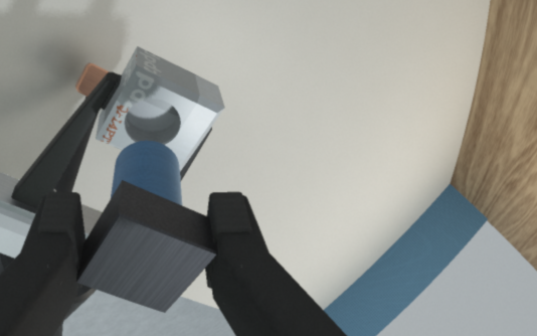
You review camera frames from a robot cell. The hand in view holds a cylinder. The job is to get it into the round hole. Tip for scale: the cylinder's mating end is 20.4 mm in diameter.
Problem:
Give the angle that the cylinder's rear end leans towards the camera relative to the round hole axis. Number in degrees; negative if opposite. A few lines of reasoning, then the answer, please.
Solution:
If it were straight, the cylinder would be seen about 37° from end-on
It's seen about 34° from end-on
Its rear end leans 37 - 34 = 3° nearer to the camera, so its tip points further from the camera
Answer: 3
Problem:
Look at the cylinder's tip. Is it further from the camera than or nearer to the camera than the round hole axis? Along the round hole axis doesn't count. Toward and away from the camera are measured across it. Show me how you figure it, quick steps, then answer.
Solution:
Tip at (147, 168), round hole at (152, 123)
Gap along the axis ≈ 29.6 mm
Pushed straight in, it lands at (146, 119)
Its miss has a component of 4.0 px nearer to the camera
Scale that way ≈ 2.3 px/mm
Offset = 4.0 / 2.3 = 1.7 mm
Answer: Nearer
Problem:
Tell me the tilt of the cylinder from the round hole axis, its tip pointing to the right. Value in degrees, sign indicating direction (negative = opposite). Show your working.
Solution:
Tip at (147, 168)
30 mm back along its center line: (145, 232)
If it were straight, that would be at (147, 237)
The difference has a component of 2.2 px to the left
At about 3.81 px/mm, that's 2.2 / 3.81 = 0.6 mm
Its rear end leans asin(0.6 / 30) = 1° that way, so its tip points to the right
Answer: 1
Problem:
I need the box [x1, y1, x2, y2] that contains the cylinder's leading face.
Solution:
[114, 140, 179, 194]
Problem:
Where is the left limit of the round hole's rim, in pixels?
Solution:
(124, 124)
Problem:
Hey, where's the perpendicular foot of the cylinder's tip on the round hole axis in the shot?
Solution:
(153, 172)
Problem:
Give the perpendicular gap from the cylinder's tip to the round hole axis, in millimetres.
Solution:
2.7
